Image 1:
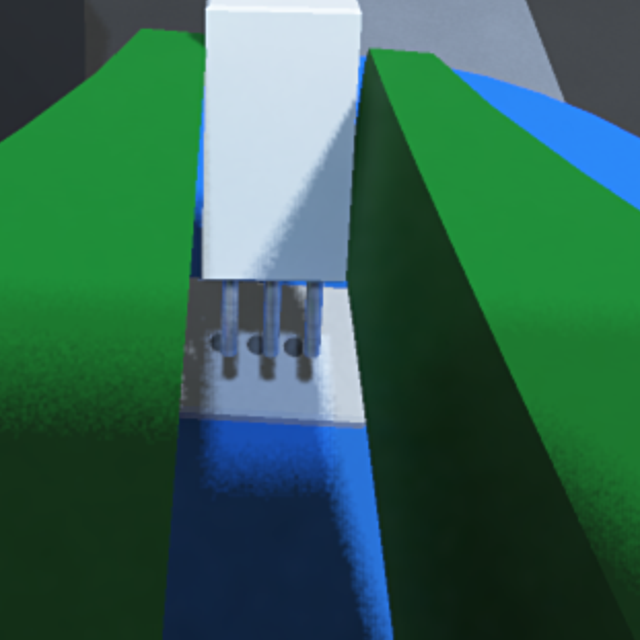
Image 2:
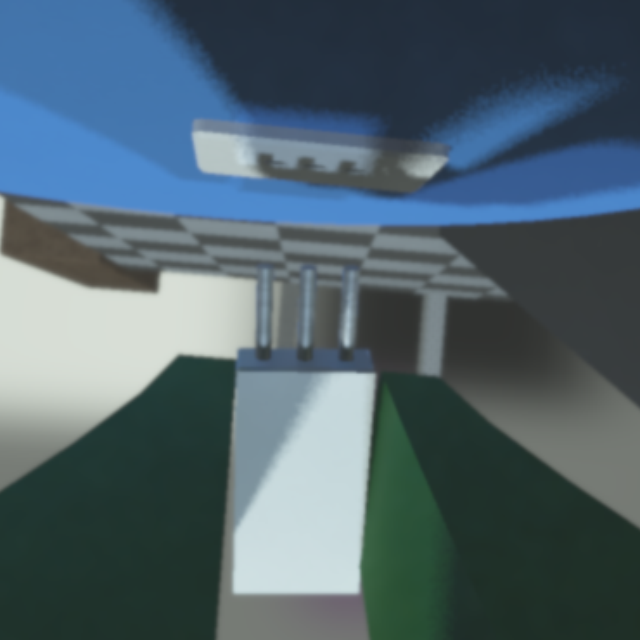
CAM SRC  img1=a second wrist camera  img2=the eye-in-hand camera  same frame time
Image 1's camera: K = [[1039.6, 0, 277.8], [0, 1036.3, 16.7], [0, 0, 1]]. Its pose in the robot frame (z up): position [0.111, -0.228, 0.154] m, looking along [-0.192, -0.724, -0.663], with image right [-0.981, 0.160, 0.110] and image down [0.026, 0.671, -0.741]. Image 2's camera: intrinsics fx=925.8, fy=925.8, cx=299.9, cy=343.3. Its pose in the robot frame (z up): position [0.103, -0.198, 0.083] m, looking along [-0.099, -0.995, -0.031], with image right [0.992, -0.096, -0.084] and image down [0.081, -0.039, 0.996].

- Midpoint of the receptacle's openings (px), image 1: (258, 343)
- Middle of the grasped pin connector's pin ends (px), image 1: (270, 352)
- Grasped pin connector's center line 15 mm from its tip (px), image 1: (276, 192)
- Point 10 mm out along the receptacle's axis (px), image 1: (268, 283)
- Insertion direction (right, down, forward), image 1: [-0.11, 0.74, 0.66]
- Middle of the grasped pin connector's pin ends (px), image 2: (308, 267)
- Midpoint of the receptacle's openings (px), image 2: (314, 167)
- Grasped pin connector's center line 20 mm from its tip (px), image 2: (299, 479)
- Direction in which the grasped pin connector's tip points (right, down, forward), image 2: [0.04, -0.92, -0.40]
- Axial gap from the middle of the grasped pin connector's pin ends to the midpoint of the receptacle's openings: 9.6 mm
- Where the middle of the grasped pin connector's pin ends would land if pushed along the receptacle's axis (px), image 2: (318, 150)
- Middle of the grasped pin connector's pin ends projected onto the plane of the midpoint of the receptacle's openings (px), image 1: (259, 408)
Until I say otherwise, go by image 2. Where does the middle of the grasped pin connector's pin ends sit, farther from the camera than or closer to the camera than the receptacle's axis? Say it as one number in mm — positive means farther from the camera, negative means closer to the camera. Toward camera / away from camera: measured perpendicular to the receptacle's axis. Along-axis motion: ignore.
-6.5
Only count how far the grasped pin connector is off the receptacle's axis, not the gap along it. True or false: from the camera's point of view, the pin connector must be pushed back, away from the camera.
True
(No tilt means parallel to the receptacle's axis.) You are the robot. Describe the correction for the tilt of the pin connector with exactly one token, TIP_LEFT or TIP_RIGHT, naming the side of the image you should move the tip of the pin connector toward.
TIP_RIGHT
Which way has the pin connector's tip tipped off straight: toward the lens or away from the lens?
Toward the lens, by 25°.
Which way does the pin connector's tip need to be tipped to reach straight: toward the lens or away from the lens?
Away from the lens, by 25°.
